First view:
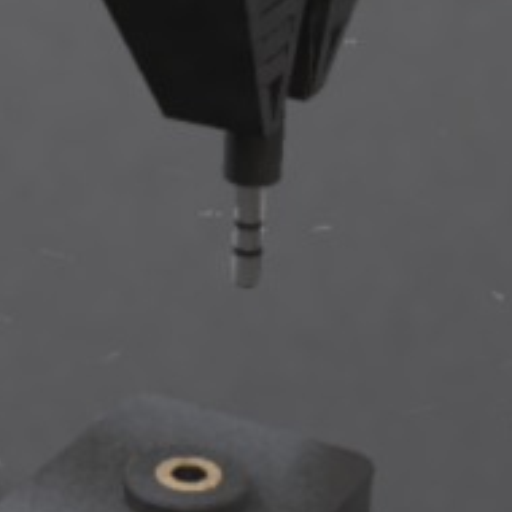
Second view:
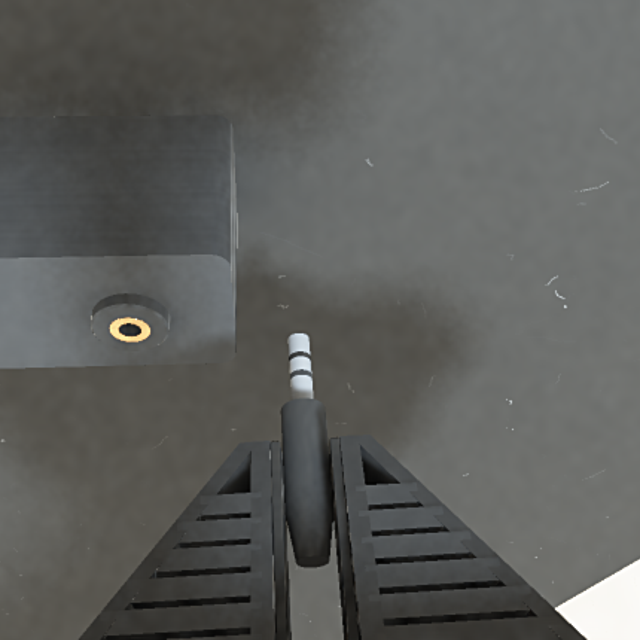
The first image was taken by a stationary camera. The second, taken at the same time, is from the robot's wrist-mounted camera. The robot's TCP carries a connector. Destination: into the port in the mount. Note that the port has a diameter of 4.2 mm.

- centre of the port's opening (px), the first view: (188, 474)
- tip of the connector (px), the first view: (245, 283)
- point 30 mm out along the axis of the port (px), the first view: (200, 227)
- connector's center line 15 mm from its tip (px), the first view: (252, 167)
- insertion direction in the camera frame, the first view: [-0.06, 0.87, 0.49]
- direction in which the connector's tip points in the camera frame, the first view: [-0.06, 0.87, 0.49]
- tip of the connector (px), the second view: (298, 336)
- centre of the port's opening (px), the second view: (130, 329)
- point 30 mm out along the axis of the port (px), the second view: (109, 484)
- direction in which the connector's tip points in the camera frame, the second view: [-0.05, -0.76, 0.65]
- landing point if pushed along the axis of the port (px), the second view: (295, 296)
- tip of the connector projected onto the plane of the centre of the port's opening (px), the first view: (241, 348)
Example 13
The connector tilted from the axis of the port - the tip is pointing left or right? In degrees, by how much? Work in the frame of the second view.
0°
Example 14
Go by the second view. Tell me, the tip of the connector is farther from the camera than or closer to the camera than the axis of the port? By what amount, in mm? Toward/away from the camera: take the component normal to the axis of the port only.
closer, 11.2 mm
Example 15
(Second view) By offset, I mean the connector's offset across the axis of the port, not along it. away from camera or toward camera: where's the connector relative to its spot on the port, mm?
toward camera, 11.2 mm
